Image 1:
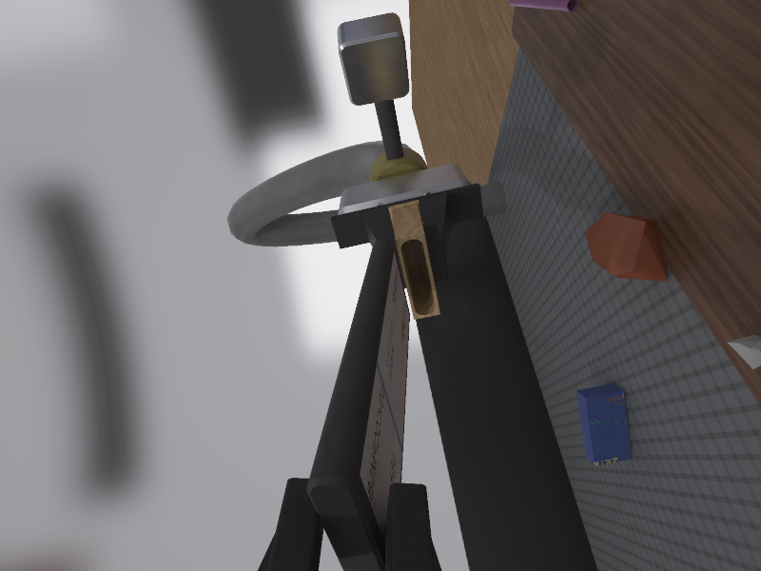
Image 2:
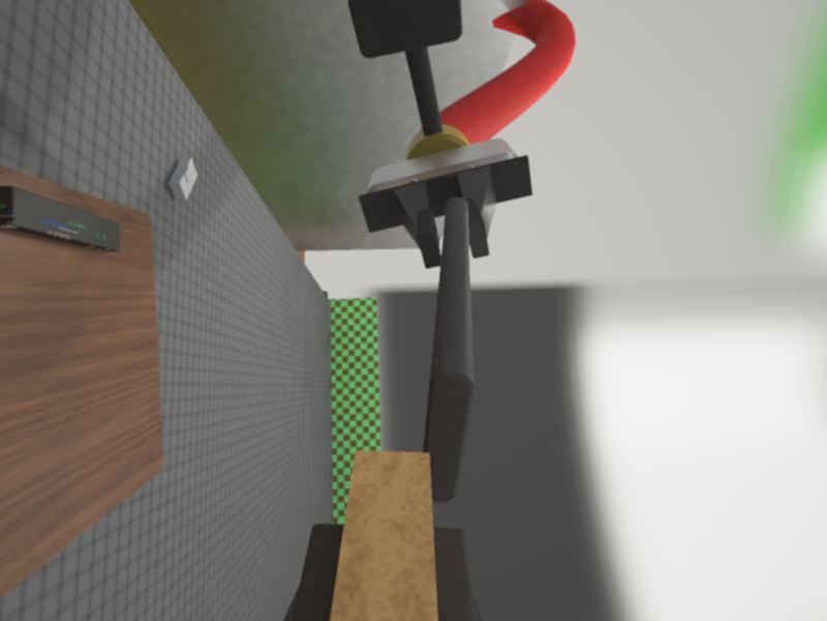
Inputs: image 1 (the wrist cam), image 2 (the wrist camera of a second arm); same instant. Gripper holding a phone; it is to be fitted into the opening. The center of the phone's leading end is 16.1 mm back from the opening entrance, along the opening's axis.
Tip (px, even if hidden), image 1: (392, 281)
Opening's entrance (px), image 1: (418, 279)
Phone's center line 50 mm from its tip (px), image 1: (383, 342)
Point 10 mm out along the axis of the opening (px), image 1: (420, 289)
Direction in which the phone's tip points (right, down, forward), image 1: [0.09, -0.47, 0.88]
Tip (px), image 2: (444, 446)
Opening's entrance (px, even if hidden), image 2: (388, 534)
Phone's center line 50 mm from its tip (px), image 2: (449, 332)
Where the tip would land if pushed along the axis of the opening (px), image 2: (448, 500)
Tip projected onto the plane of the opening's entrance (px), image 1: (390, 265)

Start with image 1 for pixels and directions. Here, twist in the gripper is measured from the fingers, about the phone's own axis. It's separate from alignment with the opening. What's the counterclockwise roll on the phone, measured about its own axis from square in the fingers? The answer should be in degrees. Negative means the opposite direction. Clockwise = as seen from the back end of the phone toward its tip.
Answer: 16.8

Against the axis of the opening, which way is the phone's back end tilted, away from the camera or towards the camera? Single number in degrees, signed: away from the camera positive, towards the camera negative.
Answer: -4.1

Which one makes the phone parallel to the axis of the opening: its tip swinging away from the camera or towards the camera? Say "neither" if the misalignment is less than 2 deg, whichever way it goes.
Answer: Towards

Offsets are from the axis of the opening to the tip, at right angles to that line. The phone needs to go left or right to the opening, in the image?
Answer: Right

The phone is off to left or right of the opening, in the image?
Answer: Left

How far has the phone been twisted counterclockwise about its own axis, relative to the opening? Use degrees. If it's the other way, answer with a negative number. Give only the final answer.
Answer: 0.1

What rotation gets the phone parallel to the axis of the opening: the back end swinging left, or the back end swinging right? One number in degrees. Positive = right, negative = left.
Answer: 5.6

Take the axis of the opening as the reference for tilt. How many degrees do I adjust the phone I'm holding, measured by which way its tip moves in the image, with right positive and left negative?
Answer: -5.6°

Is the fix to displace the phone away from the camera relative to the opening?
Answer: Yes

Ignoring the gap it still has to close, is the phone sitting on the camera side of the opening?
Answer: Yes

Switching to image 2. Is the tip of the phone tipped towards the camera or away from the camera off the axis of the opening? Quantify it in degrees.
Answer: Away, 4.2 deg
